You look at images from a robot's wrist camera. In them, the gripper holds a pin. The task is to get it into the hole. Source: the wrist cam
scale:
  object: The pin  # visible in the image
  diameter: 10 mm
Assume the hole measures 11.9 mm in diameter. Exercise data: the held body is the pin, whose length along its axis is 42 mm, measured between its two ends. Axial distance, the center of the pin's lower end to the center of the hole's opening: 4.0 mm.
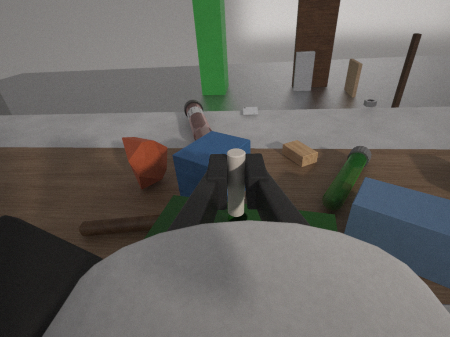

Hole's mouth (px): (237, 216)
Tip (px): (236, 212)
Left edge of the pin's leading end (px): (228, 212)
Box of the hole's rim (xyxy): [228, 210, 246, 223]
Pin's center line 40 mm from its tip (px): (236, 155)
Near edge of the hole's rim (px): (237, 223)
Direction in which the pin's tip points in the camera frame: [0.02, 0.86, 0.52]
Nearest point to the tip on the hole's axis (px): (237, 212)
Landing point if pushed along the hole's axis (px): (236, 216)
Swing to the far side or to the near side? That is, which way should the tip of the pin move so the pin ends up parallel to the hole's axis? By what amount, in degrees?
Far side, 1.3 deg
